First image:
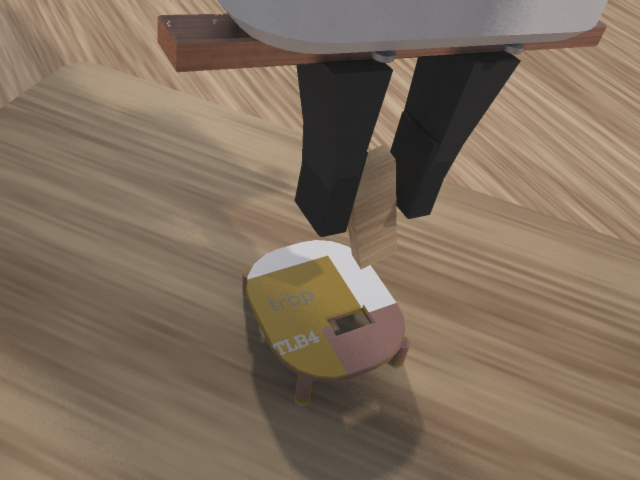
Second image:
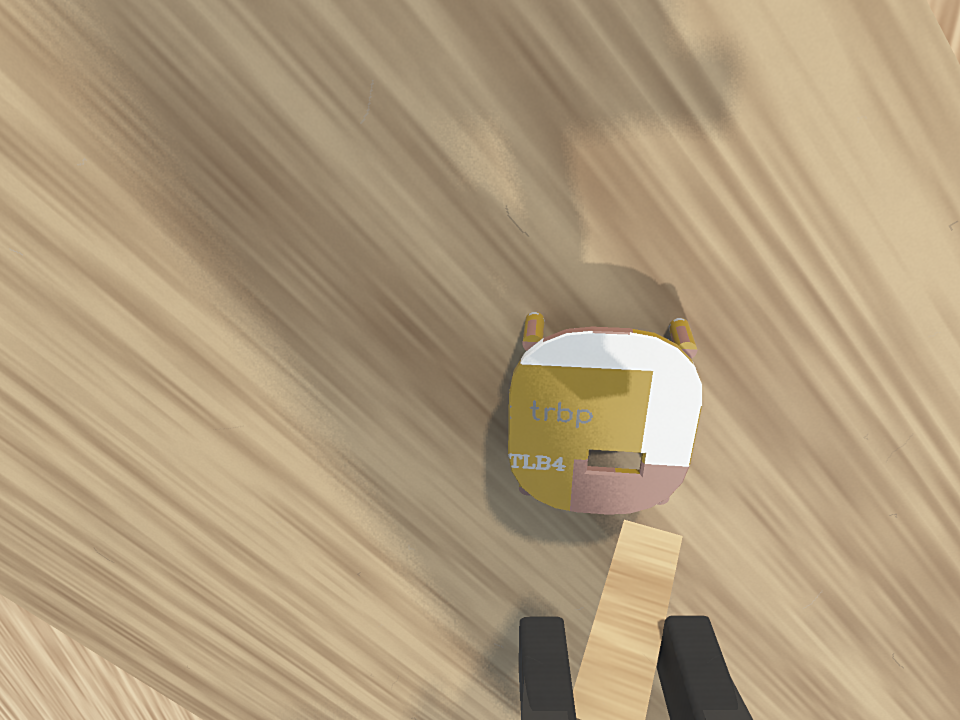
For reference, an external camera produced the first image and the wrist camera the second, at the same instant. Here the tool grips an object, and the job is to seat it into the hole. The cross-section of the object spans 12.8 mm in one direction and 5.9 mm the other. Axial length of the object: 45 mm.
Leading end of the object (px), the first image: (374, 253)
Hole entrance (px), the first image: (349, 320)
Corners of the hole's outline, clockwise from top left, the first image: (326, 318), (362, 306), (373, 322), (336, 335)
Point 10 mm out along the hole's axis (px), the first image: (354, 302)
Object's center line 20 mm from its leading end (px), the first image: (371, 218)
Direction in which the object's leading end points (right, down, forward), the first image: [0.11, 0.52, 0.85]
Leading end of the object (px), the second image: (651, 536)
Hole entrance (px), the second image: (614, 463)
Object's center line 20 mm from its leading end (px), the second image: (632, 612)
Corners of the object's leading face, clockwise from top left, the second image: (624, 519), (682, 536), (678, 553), (621, 536)
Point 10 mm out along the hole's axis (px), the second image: (617, 489)
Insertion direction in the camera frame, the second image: [0.11, -0.52, 0.85]
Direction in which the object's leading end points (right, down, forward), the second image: [0.39, -0.56, 0.73]
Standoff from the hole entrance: 28 mm
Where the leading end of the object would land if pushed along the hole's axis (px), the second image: (639, 455)
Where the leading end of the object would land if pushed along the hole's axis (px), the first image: (361, 308)
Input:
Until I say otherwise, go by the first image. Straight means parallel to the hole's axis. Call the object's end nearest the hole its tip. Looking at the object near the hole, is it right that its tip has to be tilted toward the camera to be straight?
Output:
Yes
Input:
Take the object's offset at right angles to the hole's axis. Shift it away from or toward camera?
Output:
Toward
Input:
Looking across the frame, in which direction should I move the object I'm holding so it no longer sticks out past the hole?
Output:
To the left.
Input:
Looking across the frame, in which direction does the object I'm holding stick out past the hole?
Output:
To the right.
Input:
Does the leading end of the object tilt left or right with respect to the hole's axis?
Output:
Right
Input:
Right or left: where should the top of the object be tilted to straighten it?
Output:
right
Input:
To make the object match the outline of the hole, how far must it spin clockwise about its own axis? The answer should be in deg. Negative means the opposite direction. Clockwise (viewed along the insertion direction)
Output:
0
